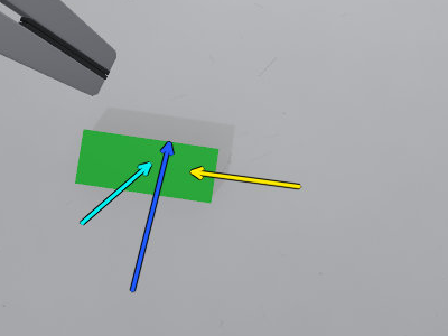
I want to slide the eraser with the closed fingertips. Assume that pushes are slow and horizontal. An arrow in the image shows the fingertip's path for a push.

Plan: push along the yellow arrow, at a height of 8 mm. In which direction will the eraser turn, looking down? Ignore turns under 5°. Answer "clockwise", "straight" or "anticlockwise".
straight
